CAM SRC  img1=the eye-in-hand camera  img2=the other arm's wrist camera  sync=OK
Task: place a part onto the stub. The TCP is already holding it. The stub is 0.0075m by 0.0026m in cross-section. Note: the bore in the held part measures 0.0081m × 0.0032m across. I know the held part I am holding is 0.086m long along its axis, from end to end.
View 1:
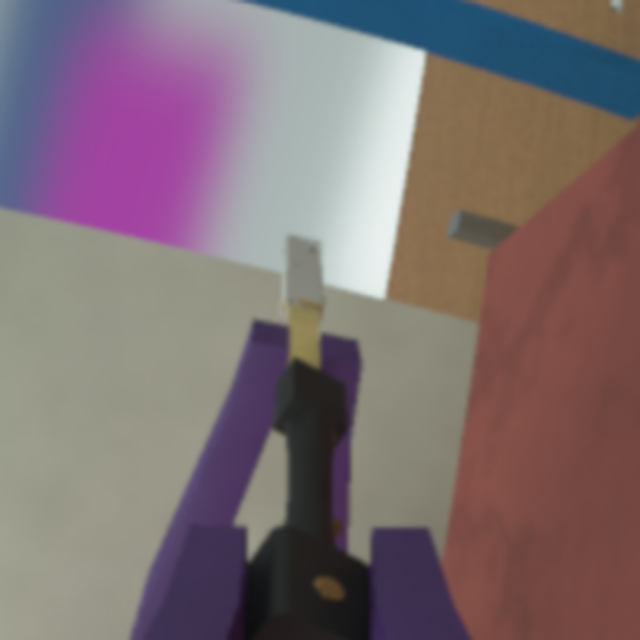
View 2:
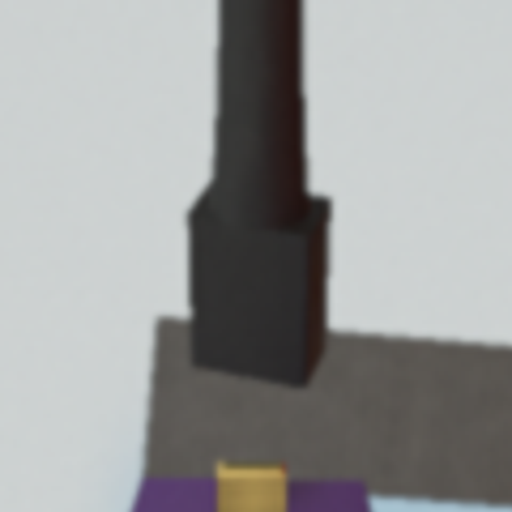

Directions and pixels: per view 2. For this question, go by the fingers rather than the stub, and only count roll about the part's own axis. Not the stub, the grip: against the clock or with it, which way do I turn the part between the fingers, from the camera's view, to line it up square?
against
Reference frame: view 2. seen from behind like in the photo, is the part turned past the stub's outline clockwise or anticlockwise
clockwise
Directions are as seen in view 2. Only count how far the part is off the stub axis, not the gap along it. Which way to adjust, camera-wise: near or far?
Near.
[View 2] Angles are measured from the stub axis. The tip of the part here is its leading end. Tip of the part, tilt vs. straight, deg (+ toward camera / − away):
-2°
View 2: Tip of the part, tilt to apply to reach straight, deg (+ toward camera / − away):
2°
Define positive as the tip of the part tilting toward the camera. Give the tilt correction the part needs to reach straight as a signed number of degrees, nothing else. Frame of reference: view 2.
2
